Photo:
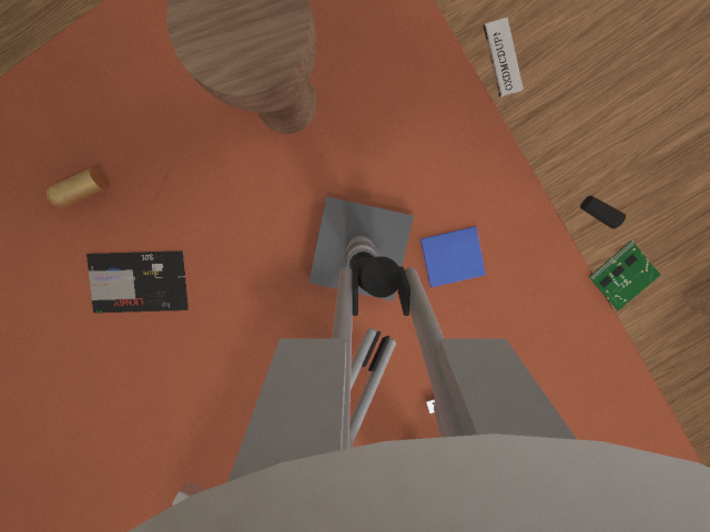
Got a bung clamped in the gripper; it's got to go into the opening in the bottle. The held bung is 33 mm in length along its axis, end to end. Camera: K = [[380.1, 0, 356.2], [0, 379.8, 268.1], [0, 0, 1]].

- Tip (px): (364, 272)
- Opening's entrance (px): (362, 265)
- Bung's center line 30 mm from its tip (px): (379, 276)
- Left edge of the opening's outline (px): (349, 265)
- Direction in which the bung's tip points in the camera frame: [-0.17, -0.04, 0.98]
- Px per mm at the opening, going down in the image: 1.8
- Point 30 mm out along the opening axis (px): (363, 272)
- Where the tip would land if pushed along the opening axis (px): (363, 263)
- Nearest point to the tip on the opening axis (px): (364, 275)

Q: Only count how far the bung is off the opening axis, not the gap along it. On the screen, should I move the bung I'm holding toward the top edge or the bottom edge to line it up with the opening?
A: bottom

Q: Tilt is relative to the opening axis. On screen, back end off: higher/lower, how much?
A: Higher, 4°

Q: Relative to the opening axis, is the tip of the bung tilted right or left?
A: Left

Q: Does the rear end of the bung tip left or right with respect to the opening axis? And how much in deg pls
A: Right, 10°
